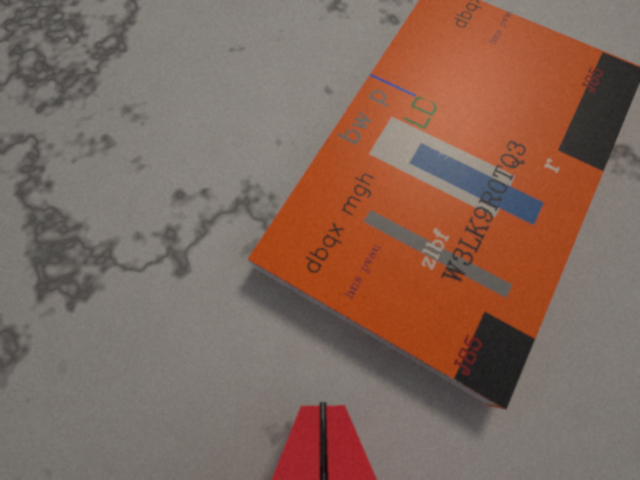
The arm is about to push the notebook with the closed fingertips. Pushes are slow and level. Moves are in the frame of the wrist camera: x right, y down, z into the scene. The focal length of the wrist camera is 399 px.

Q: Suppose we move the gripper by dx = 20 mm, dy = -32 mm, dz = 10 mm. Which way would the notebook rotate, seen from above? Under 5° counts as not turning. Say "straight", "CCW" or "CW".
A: straight

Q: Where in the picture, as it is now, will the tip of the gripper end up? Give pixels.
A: (388, 300)

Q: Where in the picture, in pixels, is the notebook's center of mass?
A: (457, 164)
